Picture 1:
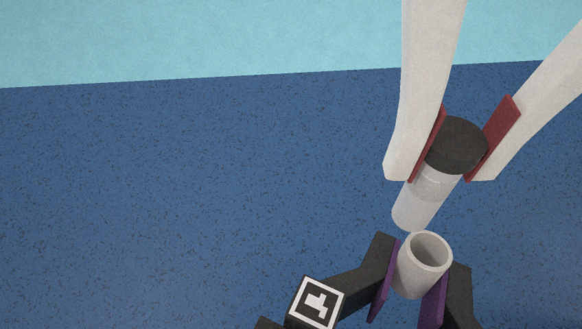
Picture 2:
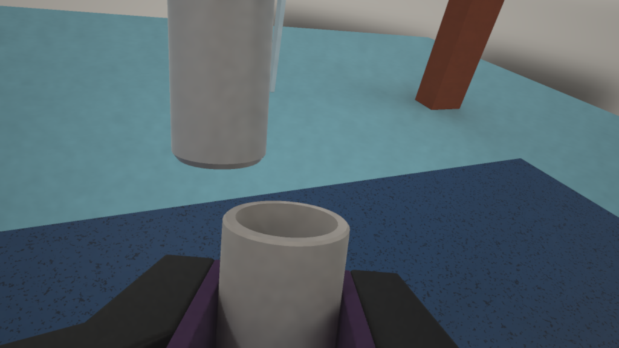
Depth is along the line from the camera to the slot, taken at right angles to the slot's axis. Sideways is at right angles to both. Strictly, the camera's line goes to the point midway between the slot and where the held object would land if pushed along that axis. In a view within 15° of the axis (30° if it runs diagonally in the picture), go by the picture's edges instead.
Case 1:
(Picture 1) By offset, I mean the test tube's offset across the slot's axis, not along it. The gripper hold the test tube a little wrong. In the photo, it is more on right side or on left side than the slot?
Left side

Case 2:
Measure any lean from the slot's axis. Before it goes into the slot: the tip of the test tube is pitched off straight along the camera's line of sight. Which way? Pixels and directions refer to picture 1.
Away from the lens

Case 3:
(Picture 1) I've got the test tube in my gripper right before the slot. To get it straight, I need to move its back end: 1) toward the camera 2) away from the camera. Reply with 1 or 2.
2

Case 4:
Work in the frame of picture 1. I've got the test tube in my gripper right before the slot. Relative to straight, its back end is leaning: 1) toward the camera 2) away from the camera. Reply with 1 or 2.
1

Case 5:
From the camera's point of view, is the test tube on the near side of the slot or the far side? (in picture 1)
The far side.

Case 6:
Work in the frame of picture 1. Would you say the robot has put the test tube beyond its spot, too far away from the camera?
Yes

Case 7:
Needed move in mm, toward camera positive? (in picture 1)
2.7 mm
